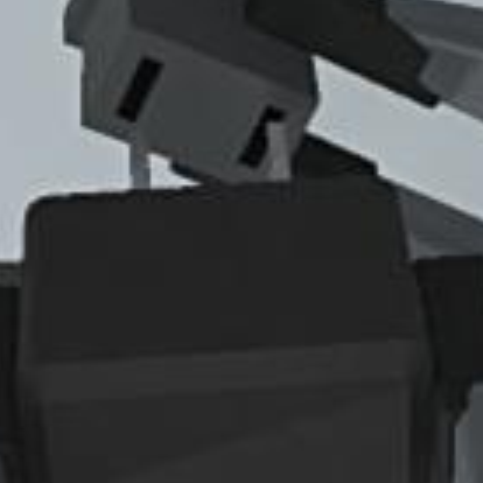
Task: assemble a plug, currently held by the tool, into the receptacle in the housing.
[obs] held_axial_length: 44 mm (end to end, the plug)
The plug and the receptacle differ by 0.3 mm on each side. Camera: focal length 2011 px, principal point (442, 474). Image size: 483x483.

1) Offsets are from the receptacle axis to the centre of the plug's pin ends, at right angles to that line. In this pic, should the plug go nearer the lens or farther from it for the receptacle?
Nearer
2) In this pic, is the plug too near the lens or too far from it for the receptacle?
Too far
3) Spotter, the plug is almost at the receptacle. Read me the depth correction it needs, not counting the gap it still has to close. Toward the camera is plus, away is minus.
+1.7 mm
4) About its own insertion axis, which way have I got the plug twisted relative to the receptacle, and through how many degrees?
Counterclockwise, through 28 degrees.
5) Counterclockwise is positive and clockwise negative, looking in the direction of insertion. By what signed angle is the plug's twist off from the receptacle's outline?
+28°
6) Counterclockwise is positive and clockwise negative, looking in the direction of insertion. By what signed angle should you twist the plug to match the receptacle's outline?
-28°
